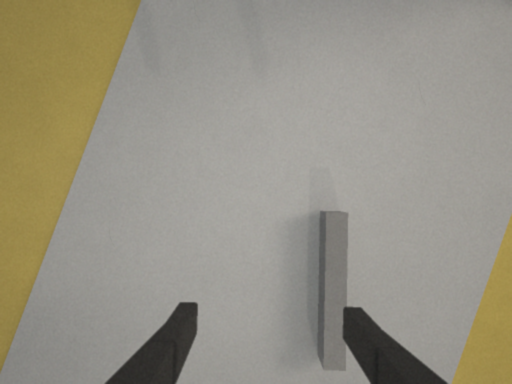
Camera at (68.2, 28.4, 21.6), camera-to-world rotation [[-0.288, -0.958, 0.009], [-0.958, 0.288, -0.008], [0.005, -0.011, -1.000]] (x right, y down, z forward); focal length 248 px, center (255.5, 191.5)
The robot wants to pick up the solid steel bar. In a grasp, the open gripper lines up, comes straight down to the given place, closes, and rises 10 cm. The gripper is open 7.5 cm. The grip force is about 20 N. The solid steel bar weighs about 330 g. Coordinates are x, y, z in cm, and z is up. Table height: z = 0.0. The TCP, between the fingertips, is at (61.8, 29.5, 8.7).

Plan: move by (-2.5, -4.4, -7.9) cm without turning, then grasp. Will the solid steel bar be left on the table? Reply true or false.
false

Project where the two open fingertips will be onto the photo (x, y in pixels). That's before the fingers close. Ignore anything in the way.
(278, 284) and (367, 287)
